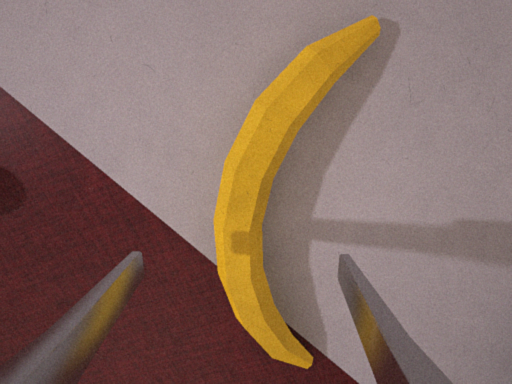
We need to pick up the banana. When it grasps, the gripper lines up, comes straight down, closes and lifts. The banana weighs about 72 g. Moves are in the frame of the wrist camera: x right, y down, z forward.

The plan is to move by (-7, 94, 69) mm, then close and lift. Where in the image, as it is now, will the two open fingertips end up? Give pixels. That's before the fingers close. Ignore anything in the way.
(173, 379) and (298, 382)

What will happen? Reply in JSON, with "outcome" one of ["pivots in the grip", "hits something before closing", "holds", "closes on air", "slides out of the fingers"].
{"outcome": "closes on air"}

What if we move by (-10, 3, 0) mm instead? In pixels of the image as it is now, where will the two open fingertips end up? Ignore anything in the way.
(120, 269) and (315, 271)
